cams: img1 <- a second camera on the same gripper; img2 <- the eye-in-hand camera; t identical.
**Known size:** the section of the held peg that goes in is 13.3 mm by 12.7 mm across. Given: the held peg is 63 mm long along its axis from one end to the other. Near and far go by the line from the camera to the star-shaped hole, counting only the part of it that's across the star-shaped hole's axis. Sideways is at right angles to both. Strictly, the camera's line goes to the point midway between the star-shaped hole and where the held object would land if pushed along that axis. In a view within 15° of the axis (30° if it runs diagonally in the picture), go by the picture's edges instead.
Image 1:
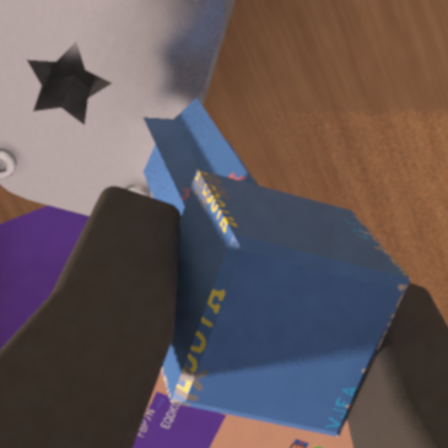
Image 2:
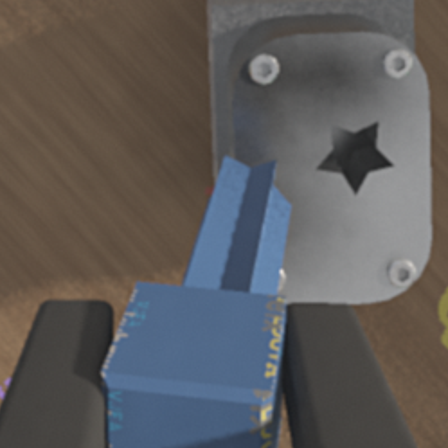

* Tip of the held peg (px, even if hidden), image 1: (180, 141)
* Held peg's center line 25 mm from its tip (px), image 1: (213, 201)
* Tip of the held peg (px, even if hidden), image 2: (250, 188)
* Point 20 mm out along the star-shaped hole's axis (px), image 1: (46, 135)
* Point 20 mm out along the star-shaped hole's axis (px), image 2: (376, 190)
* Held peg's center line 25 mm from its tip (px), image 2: (230, 269)
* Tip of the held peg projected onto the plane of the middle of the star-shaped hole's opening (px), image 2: (245, 166)
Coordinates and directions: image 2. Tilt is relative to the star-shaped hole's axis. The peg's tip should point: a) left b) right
a
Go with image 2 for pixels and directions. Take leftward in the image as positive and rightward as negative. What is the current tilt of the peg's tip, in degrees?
-13°
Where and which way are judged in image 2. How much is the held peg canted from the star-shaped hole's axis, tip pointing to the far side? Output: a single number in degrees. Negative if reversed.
-5
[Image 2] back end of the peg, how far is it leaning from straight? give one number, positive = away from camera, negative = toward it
+5°
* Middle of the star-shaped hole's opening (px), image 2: (354, 155)
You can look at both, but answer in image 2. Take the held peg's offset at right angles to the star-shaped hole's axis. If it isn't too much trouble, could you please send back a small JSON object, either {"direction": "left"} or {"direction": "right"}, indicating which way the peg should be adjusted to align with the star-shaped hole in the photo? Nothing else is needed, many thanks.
{"direction": "right"}
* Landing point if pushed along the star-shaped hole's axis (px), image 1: (184, 110)
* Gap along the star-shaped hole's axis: 12.4 mm
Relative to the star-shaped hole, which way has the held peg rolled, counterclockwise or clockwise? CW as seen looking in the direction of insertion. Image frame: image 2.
Clockwise
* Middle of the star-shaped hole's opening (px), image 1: (66, 84)
